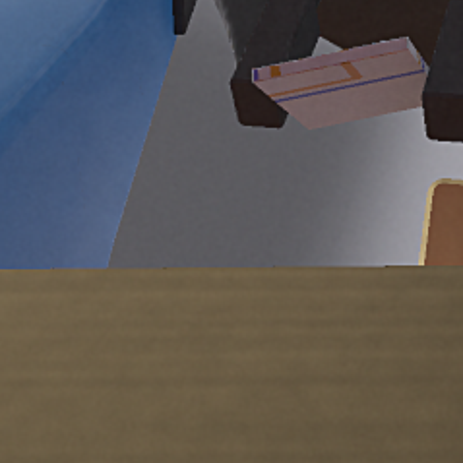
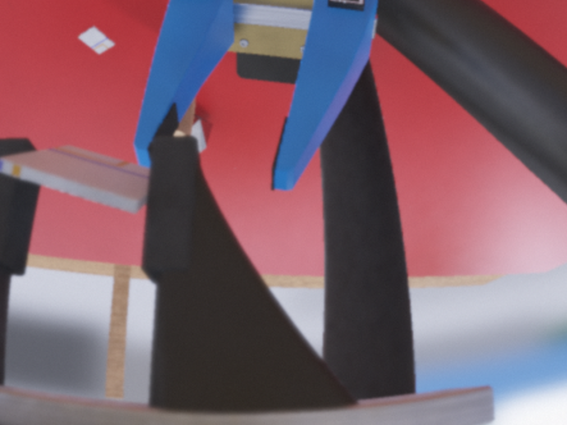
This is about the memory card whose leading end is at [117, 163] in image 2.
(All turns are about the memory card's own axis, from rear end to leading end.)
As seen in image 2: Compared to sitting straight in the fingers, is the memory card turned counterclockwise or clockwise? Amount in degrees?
Clockwise, 15 degrees
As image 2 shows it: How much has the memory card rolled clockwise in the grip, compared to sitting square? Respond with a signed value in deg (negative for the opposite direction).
15
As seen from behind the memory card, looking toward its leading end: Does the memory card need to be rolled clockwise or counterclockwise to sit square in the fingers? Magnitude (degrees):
Counterclockwise, 15 degrees
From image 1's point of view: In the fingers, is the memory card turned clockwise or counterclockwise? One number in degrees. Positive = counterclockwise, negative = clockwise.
15
